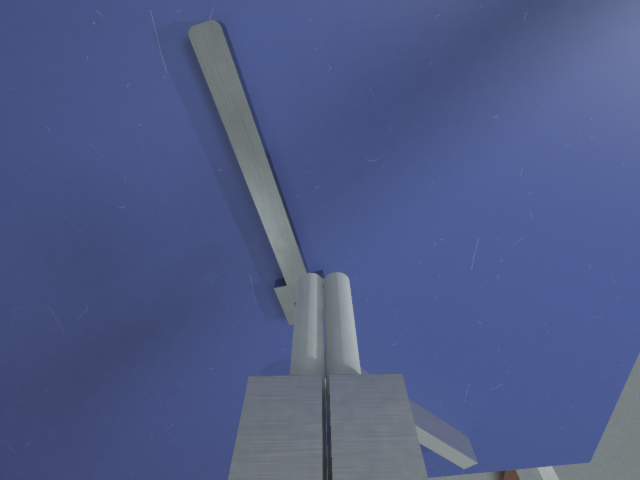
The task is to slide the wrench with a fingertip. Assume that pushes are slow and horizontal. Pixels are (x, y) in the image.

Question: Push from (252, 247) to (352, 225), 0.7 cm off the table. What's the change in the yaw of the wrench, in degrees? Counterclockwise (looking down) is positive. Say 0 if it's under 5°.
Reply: 33
